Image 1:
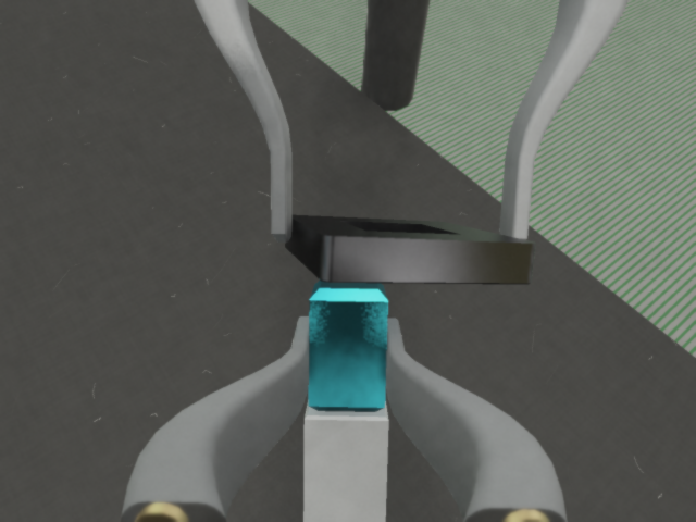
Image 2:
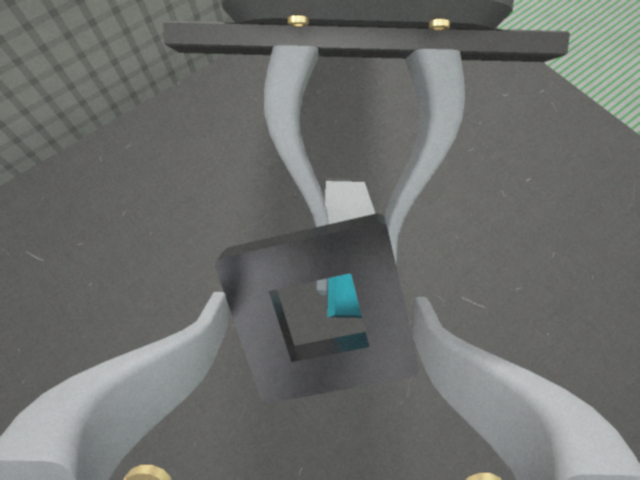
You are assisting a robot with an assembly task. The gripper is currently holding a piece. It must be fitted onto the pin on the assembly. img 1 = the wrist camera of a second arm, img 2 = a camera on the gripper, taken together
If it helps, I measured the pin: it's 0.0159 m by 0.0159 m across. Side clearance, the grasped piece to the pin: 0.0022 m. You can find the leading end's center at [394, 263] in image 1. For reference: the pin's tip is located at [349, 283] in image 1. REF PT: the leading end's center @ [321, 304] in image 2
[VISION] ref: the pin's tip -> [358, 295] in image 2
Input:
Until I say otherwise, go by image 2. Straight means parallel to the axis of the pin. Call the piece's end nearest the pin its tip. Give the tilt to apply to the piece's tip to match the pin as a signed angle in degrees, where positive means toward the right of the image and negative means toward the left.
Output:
-3°
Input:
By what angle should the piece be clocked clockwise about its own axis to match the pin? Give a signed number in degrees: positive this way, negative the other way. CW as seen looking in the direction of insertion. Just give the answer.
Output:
+16
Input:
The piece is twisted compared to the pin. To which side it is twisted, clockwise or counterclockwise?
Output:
Counterclockwise
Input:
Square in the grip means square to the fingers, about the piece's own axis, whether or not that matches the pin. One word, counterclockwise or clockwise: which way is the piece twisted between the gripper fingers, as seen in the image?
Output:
counterclockwise
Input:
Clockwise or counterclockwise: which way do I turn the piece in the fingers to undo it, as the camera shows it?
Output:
clockwise
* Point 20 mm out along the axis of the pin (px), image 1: [350, 189]
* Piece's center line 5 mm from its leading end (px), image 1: [396, 240]
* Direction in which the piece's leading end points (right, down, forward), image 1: [-0.07, 0.99, 0.15]
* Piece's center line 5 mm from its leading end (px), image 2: [320, 313]
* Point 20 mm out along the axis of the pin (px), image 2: [363, 333]
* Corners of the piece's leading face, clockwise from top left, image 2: [220, 248], [383, 211], [416, 357], [267, 386]
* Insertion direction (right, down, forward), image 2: [0.01, -0.32, 0.95]
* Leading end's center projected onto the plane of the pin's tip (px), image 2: [321, 297]
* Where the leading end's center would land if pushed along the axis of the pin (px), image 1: [393, 283]
